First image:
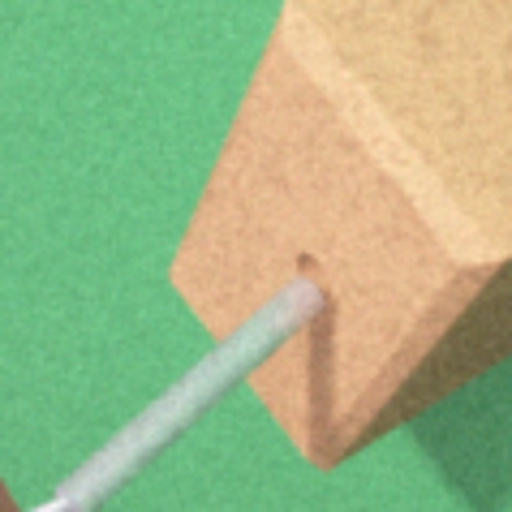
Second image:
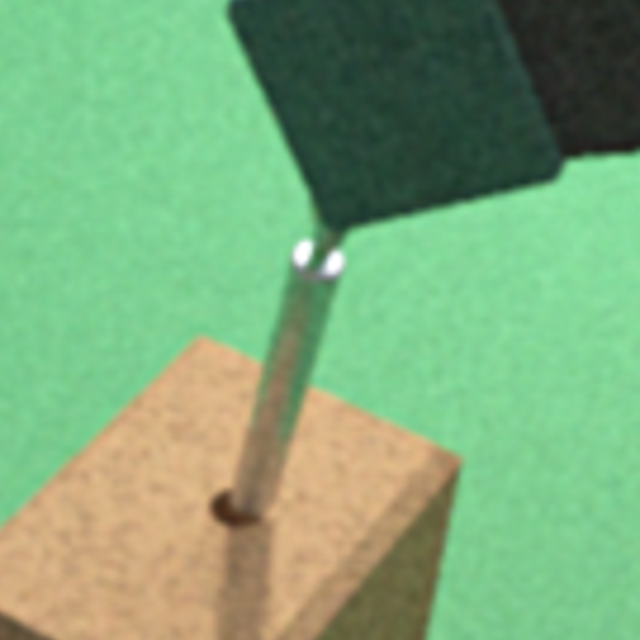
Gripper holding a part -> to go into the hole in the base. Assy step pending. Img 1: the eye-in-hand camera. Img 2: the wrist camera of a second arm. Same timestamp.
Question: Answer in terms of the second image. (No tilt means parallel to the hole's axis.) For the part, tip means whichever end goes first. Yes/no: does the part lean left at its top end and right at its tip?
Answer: no

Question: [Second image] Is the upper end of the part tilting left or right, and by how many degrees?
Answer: Right, 5.3 degrees

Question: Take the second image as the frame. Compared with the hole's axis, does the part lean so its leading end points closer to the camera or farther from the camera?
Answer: Farther

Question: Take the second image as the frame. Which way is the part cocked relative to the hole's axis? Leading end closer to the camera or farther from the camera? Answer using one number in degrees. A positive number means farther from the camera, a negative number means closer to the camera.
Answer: +8.4
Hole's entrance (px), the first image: (312, 277)
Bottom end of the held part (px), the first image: (310, 292)
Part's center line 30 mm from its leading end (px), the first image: (65, 509)
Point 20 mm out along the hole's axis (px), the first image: (132, 387)
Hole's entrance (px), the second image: (235, 508)
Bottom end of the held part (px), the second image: (252, 499)
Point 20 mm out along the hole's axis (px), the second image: (255, 325)
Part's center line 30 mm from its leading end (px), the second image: (319, 256)
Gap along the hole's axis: 1.3 mm
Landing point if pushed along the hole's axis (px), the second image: (251, 510)
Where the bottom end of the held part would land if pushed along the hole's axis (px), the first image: (322, 285)

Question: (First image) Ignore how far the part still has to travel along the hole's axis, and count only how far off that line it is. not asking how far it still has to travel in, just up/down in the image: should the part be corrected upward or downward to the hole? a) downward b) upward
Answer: b

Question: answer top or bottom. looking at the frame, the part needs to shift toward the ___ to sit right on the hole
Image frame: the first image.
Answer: top

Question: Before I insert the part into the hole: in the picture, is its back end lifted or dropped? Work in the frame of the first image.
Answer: Dropped

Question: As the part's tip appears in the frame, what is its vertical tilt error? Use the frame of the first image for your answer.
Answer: Tip tilted up
